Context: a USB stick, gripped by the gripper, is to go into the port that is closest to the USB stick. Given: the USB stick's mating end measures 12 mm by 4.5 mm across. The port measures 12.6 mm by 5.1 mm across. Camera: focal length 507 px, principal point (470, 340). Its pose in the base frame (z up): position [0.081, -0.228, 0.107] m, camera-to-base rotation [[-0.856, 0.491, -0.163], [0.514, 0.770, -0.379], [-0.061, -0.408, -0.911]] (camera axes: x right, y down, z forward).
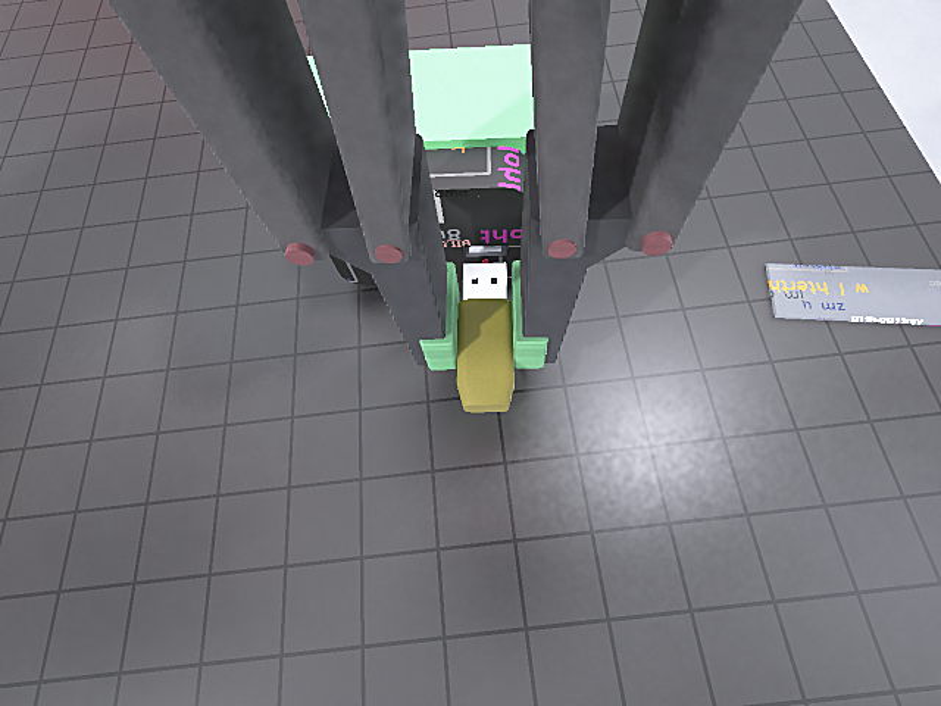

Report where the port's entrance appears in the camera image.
(485, 251)

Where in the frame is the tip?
(484, 266)

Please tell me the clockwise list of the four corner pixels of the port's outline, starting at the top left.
(463, 246), (506, 245), (506, 255), (464, 256)

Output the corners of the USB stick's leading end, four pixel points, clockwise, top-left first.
(462, 263), (506, 262), (506, 270), (463, 271)

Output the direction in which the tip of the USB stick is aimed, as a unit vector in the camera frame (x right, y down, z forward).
[0.00, -0.93, 0.37]

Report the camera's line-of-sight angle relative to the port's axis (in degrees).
56

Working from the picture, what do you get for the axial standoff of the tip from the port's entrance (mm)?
7.8

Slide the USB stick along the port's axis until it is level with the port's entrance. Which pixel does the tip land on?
(484, 243)

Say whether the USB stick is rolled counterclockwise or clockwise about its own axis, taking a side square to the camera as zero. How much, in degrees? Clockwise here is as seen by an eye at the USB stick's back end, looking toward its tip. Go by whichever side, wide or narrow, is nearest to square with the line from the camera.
2° counterclockwise

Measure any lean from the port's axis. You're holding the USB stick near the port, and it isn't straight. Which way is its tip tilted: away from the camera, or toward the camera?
toward

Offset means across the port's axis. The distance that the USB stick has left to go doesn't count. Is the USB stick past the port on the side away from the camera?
No

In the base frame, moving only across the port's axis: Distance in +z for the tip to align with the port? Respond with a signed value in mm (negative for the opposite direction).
-3.8

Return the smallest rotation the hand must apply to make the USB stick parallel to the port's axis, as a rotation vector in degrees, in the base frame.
[2, -1, 0]

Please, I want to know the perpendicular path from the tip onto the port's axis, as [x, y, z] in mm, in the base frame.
[0.0, 0.0, -3.8]
